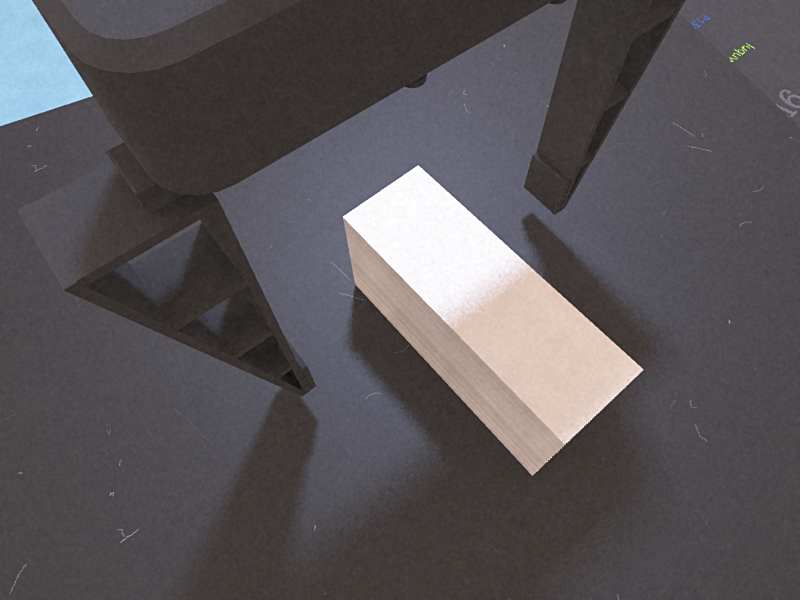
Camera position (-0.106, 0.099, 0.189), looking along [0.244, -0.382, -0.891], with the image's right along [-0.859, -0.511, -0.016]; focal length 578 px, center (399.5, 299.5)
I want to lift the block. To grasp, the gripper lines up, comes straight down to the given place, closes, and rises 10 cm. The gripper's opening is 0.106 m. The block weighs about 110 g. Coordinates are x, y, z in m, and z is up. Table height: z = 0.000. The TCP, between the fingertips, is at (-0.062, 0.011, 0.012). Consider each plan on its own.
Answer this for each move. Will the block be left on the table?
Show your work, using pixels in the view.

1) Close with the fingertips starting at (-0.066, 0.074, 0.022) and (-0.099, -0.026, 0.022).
Open fingertips: (332, 432) and (576, 231)
Their height above the table: 0.022 m
Way in: clear.
The fingers overlap it by 0.021 m from their tips.
Width at the pads: 0.030 m
Once gripped, the pads press on it head-on.
Weight: about 110 g
Center of mass: (474, 319), 0.001 m horizontally from the middle of where it's gripped
The pads can hold that.
Answer: No

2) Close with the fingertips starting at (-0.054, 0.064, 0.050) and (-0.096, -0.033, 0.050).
Open fingertips: (303, 349) and (598, 159)
Their height above the table: 0.050 m
Way in: clear.
Between the pads: nothing. They close 0.007 m short of it.
Answer: Yes

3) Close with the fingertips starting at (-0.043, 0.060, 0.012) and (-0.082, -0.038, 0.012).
Open fingertips: (302, 367) and (538, 201)
Their height above the table: 0.012 m
Way in: clear.
The fingers overlap it by 0.031 m from their tips.
Width at the pads: 0.030 m
Once gripped, the pads press on it head-on.
Weight: about 110 g
Center of mass: (474, 319), 0.025 m horizontally from the middle of where it's gripped
The pads can hold that.
Answer: No

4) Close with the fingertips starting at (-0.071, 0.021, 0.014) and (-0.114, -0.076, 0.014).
Open fingertips: (436, 311) and (656, 164)
Their height above the table: 0.014 m
Way in: a finger hits the block at (456, 288).
Answer: Yes

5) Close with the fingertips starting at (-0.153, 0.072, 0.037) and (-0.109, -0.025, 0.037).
Open fingertips: (640, 594) and (615, 220)
Their height above the table: 0.037 m
Way in: clear.
The fingers overlap it by 0.006 m from their tips.
They only catch its edge, so the first finger pushes it aside.
Answer: Yes
